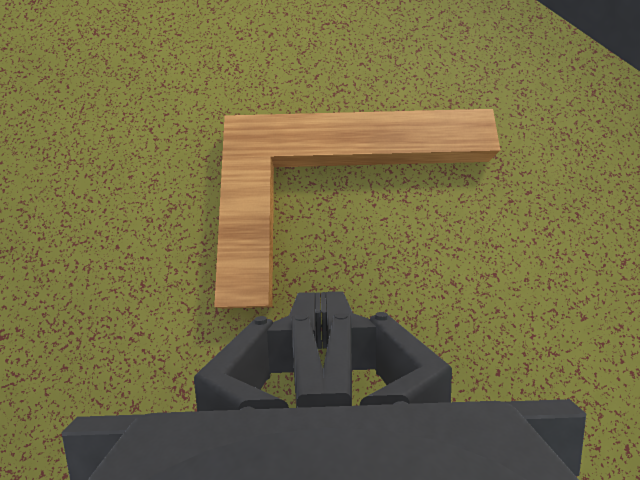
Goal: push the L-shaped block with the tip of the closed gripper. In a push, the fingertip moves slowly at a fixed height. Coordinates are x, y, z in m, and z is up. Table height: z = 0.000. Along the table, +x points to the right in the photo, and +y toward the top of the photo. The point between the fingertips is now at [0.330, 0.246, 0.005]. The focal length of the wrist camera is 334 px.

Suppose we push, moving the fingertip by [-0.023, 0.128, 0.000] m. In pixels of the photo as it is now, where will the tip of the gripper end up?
[281, 85]

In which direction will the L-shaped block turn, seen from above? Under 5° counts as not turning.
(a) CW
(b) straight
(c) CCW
a

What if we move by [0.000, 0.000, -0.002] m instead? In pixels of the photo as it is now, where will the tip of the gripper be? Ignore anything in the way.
[320, 308]
